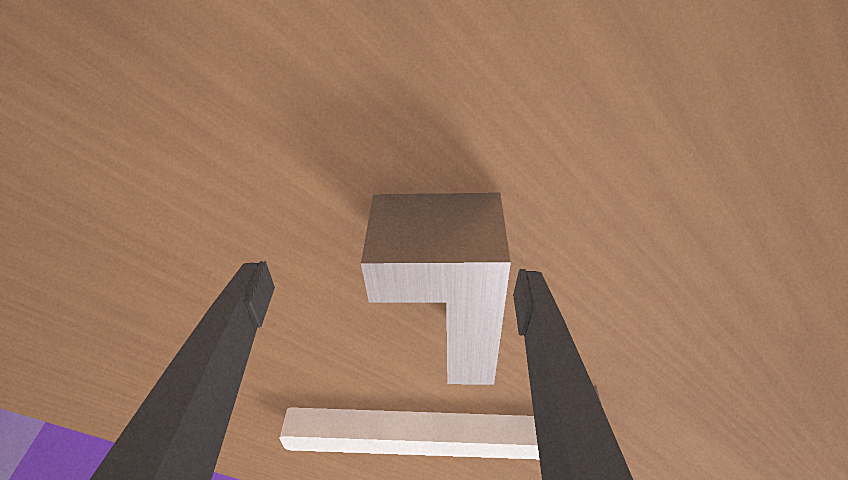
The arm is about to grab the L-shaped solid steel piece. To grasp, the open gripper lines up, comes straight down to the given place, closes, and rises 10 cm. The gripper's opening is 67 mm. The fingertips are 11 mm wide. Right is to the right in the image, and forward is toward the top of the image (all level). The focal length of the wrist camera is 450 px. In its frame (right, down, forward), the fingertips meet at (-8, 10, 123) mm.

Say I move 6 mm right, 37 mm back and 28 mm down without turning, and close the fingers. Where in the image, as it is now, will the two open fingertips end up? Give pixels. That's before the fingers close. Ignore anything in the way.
(331, 283) and (510, 288)

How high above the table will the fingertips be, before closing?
18 mm

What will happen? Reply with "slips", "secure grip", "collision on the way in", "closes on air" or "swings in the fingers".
secure grip
